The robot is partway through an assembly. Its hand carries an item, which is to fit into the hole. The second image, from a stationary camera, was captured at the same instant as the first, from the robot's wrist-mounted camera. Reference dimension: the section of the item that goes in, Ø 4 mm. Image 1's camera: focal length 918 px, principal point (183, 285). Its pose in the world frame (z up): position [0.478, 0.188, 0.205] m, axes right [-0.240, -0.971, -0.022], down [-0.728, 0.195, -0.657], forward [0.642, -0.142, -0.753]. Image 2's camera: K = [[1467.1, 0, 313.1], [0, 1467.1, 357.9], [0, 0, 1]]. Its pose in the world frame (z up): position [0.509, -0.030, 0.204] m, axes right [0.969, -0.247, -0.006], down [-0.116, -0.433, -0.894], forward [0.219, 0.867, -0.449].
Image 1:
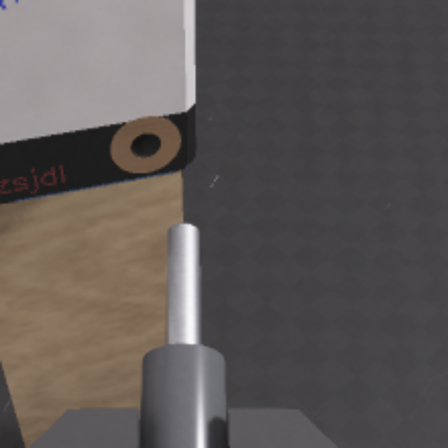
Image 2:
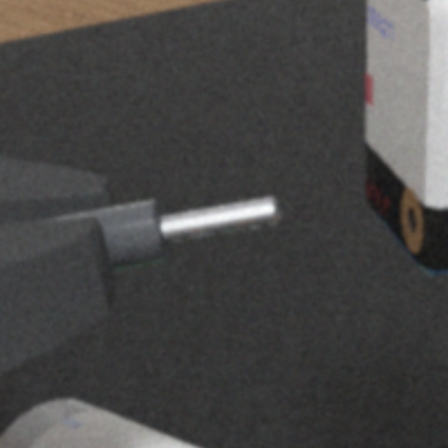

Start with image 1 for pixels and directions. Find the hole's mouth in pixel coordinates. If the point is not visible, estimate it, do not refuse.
(145, 145)
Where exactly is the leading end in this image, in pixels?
(183, 229)
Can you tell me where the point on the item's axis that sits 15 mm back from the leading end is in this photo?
(183, 338)
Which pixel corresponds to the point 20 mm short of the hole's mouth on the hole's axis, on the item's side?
(179, 245)
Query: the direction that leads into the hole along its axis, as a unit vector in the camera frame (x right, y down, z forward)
[-0.24, -0.73, 0.64]
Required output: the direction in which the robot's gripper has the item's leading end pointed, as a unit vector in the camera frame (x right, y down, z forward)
[0.00, -0.86, 0.51]
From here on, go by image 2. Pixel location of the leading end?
(278, 210)
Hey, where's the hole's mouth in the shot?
(412, 220)
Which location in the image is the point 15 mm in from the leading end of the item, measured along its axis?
(180, 227)
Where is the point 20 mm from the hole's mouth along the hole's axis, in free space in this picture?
(285, 233)
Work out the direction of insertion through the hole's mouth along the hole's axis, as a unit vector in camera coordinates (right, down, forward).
[0.97, -0.12, 0.22]
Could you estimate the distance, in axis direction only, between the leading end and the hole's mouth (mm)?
21.1
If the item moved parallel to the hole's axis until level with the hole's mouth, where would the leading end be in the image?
(413, 197)
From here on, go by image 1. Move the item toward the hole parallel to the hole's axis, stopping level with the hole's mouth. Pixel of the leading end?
(146, 122)
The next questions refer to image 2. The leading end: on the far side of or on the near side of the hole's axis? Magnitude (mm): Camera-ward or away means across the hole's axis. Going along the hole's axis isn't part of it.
1.7 mm to the near side
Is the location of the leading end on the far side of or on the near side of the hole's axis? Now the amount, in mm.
1.7 mm to the near side
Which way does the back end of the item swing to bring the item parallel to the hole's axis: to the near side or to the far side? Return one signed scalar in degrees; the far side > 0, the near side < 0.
-17
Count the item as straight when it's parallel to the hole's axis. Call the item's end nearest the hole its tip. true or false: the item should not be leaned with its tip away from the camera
false
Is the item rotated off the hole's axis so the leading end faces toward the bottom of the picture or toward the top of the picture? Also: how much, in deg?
4 deg up
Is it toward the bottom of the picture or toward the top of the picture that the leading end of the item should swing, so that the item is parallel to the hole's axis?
down
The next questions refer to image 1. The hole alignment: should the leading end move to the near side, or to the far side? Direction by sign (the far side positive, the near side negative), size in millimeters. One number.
3.8
